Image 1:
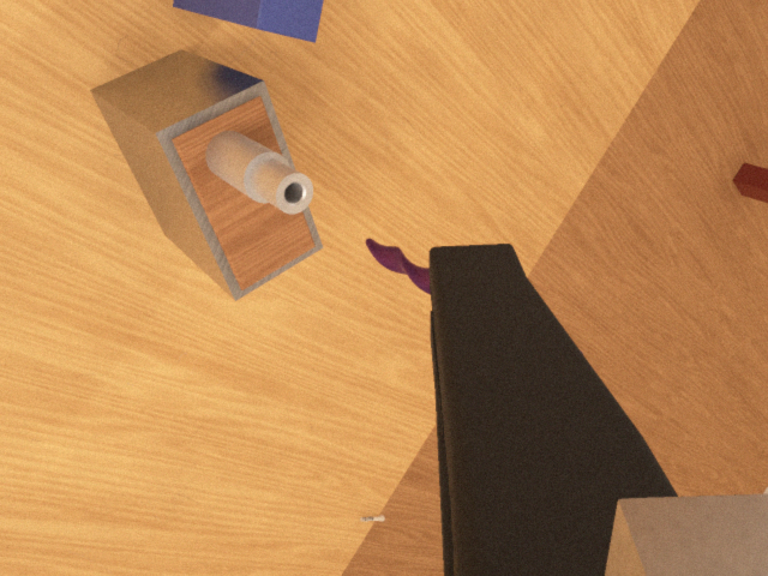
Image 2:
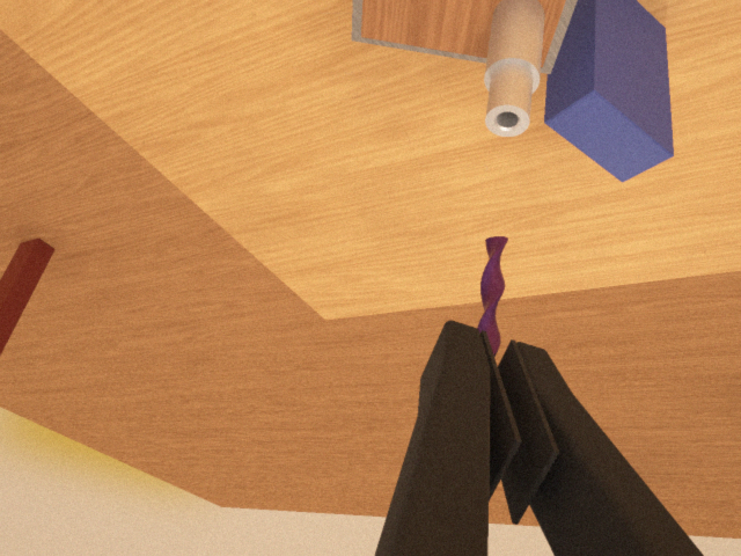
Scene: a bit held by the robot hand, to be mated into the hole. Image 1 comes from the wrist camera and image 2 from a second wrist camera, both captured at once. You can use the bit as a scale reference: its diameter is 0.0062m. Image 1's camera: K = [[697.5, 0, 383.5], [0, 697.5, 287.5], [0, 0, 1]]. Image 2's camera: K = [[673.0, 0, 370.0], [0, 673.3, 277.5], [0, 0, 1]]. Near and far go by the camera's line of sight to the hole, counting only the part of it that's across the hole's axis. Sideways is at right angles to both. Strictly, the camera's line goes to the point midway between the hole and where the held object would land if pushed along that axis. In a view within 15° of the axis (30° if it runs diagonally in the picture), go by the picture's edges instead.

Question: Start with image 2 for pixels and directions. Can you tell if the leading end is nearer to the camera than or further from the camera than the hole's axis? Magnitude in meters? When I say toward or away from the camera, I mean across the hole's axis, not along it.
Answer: nearer, 0.002 m
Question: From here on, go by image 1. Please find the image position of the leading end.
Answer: (372, 245)
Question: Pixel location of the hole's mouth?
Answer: (294, 193)
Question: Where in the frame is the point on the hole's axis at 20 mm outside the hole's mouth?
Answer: (329, 214)
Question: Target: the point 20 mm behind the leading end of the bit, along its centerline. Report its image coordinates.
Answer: (420, 274)
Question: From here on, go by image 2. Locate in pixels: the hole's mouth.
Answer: (507, 121)
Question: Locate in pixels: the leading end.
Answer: (496, 239)
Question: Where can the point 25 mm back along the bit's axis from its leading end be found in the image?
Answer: (489, 323)
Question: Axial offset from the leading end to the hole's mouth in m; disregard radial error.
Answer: 0.045 m
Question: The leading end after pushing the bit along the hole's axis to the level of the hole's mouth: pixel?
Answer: (509, 117)
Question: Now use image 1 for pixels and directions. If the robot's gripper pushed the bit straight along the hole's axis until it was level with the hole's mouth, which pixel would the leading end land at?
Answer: (289, 195)
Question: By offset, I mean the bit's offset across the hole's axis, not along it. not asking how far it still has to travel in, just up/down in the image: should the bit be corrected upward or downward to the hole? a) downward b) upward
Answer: b
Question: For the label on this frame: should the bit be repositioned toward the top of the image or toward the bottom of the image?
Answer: Top
